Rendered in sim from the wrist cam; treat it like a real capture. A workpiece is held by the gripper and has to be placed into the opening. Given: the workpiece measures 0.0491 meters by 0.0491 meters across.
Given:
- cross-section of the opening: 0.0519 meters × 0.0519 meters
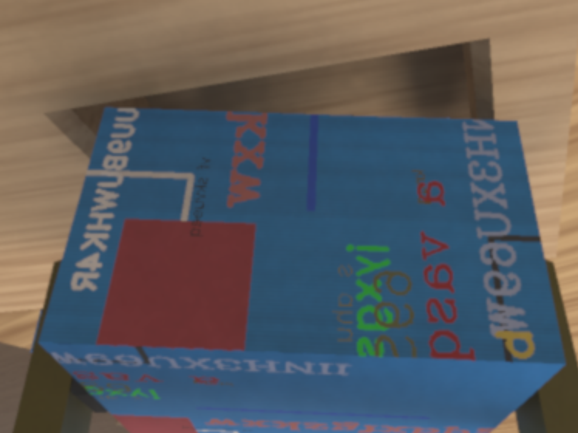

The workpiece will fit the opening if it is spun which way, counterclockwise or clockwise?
counterclockwise

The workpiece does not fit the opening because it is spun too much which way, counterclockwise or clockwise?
clockwise

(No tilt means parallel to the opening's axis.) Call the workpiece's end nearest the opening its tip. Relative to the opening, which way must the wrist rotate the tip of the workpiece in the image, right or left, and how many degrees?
Left, 2 degrees

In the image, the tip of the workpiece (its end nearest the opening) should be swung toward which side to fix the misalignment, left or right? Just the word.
left

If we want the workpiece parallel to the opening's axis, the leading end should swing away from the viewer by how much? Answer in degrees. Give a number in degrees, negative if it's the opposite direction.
-1

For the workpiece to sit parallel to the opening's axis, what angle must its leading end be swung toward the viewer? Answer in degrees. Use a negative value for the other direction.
1

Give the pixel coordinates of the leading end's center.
x=308, y=211

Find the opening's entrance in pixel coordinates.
x=309, y=188

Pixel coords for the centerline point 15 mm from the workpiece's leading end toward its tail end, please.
x=304, y=311

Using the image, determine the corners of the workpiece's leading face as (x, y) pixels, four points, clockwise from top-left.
x=105, y=107, x=517, y=120, x=445, y=281, x=170, y=271

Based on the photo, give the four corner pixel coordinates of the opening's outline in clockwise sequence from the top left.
x=65, y=119, x=472, y=52, x=490, y=239, x=211, y=269

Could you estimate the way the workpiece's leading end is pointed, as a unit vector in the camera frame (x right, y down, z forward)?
[0.04, -0.79, 0.62]

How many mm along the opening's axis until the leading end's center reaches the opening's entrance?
3.9 mm

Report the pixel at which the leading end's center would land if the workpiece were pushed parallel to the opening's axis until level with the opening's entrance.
x=308, y=187

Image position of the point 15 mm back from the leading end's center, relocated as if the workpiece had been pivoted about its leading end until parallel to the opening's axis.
x=308, y=312
